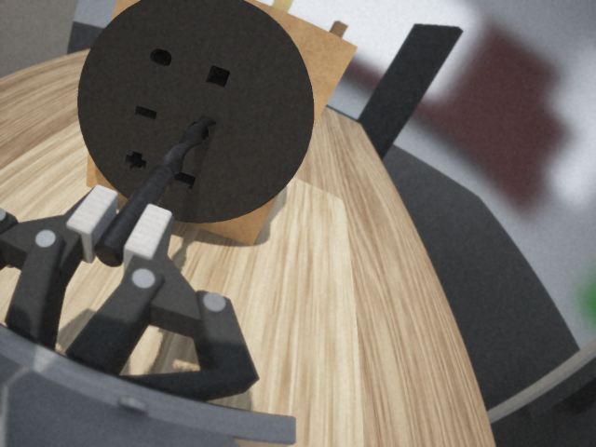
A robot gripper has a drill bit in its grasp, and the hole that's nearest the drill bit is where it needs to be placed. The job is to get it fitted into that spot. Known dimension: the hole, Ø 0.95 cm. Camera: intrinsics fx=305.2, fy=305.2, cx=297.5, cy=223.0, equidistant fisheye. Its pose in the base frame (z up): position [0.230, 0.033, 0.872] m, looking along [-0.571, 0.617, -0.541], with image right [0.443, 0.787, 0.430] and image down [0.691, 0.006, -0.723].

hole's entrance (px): (198, 132)
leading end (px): (207, 120)
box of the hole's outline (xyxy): [188, 122, 208, 141]
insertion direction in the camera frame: [-0.03, -0.61, 0.79]
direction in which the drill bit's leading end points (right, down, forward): [0.08, -0.65, 0.75]
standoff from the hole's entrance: 0.5 mm
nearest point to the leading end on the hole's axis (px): (198, 132)
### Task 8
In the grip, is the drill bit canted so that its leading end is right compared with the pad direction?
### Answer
yes
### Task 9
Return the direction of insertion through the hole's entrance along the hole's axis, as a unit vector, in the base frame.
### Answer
[-0.89, 0.46, 0.00]
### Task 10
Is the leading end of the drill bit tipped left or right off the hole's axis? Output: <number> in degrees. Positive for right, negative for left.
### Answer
6
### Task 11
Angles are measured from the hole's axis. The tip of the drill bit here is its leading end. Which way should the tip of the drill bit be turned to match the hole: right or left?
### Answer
Left
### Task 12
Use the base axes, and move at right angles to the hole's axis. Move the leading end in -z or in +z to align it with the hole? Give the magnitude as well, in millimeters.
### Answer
7.3 mm -z
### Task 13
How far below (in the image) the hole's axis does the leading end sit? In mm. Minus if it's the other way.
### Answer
-5.5
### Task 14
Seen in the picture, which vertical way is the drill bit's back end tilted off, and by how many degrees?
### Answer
Down, 3°
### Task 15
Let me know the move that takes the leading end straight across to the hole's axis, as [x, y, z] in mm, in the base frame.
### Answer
[-1.2, -2.2, -7.3]
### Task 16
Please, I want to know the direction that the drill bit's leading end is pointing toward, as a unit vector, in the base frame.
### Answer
[-0.85, 0.52, 0.10]
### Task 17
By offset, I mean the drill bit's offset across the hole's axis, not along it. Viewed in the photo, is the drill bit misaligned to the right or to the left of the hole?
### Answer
Right
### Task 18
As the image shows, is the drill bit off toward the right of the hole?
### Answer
Yes
